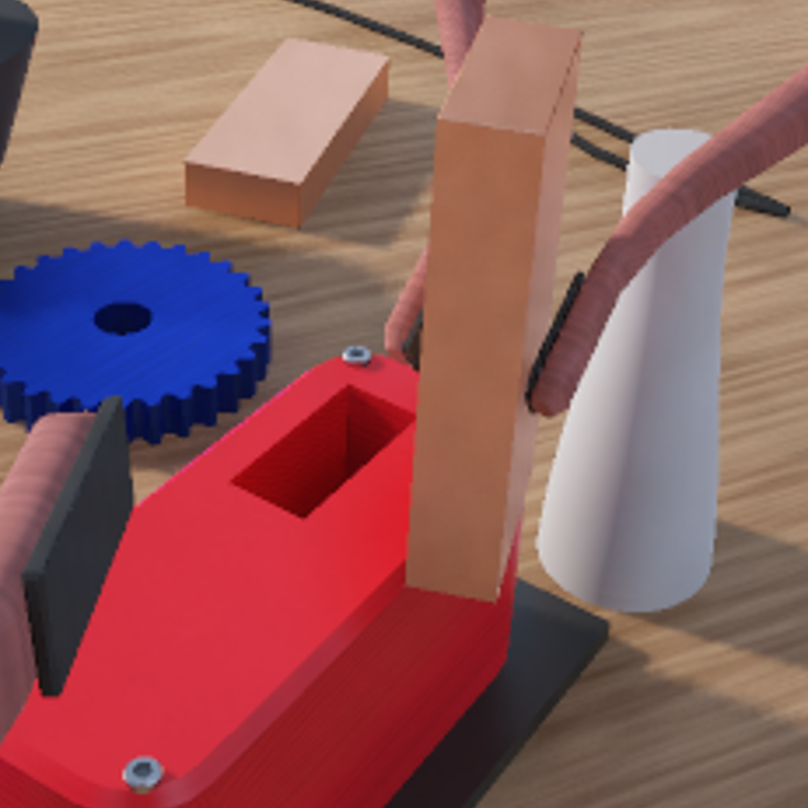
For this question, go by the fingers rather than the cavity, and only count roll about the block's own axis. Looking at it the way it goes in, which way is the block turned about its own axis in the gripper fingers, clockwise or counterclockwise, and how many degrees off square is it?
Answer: 16° counterclockwise

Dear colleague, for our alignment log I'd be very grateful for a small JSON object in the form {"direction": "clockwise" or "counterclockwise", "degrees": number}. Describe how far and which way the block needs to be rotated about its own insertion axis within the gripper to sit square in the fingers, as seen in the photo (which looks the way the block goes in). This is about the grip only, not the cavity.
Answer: {"direction": "clockwise", "degrees": 16}

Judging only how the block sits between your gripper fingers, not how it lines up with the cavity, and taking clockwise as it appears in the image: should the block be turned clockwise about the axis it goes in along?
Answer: Yes

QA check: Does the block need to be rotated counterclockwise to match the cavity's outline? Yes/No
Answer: No

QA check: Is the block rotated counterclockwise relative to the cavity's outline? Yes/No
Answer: Yes

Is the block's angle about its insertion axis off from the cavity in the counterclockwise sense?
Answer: Yes.

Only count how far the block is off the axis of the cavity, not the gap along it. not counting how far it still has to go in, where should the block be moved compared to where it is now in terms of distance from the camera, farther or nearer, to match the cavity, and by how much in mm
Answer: farther, 17.6 mm

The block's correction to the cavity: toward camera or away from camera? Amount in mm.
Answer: Away from camera, 17.6 mm.

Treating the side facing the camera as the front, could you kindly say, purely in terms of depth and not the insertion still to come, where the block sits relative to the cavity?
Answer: In front of it

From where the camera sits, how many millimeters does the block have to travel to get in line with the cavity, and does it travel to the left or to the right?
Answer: 19.6 mm, to the left
